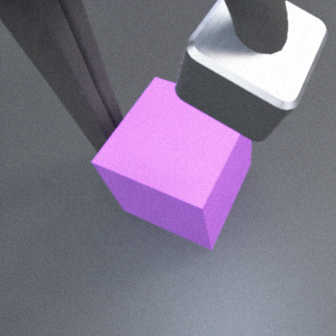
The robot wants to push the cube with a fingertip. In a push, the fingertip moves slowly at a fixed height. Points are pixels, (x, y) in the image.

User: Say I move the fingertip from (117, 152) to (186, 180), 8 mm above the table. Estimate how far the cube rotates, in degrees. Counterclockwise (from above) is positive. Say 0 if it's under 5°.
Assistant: 0
